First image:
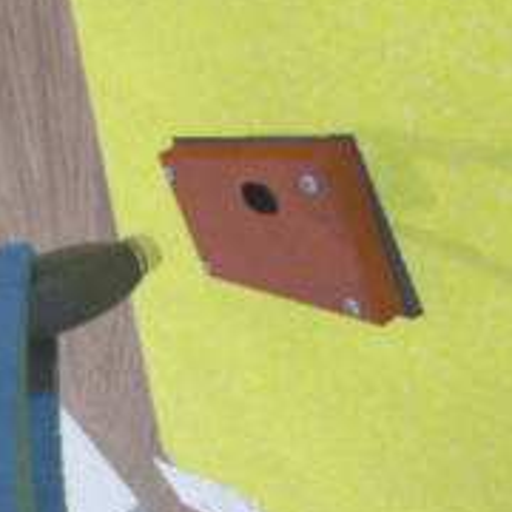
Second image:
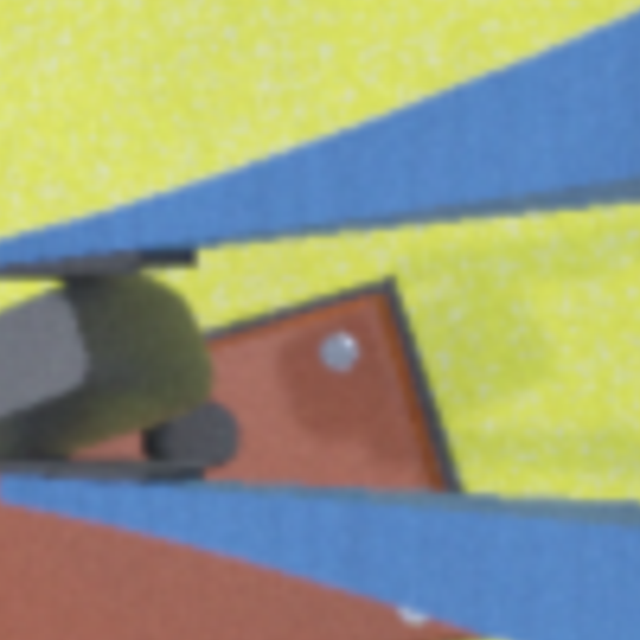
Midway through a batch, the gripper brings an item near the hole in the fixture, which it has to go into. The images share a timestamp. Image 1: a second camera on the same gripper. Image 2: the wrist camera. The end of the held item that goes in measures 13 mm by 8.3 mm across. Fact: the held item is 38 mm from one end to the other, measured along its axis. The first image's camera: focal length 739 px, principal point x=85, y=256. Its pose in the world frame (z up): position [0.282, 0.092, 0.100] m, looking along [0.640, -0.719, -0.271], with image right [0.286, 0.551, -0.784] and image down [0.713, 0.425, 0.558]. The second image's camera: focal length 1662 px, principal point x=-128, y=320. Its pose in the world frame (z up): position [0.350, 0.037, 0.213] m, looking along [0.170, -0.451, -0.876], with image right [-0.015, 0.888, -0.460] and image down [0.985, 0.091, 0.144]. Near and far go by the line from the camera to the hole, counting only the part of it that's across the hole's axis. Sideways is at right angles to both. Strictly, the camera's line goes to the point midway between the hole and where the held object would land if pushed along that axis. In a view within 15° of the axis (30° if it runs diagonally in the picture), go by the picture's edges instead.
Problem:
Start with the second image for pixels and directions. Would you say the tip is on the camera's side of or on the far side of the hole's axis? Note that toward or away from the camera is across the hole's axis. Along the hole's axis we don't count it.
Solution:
Camera's side
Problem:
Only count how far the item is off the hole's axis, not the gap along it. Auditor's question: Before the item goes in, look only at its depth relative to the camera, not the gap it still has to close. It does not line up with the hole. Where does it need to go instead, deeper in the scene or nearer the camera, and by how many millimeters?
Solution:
Deeper in the scene, 12.1 mm
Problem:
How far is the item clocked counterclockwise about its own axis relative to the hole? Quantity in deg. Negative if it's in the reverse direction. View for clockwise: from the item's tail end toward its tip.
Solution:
4.7
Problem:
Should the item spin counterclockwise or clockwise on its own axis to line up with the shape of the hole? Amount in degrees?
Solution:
Clockwise, 4.7 degrees
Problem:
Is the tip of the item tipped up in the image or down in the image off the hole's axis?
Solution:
Down
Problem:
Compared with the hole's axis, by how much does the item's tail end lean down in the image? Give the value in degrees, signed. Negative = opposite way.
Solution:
-8.2
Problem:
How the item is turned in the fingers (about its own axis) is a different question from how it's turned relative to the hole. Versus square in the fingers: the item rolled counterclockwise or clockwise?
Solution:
Counterclockwise
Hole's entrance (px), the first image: x=259, y=198
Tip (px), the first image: x=147, y=250
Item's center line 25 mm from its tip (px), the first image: x=44, y=295
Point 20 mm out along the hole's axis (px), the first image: x=196, y=238
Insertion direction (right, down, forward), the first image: [0.82, -0.49, 0.30]
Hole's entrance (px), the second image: x=190, y=439
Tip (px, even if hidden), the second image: x=154, y=383
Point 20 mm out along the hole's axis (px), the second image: x=136, y=461
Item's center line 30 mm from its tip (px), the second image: x=39, y=367
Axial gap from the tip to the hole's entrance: 37.7 mm
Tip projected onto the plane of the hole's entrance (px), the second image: x=255, y=352
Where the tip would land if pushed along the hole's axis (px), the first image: x=278, y=169
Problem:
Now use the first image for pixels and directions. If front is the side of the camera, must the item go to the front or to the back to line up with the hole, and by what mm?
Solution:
To the back, 13.8 mm.
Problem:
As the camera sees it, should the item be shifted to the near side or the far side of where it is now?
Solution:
the far side
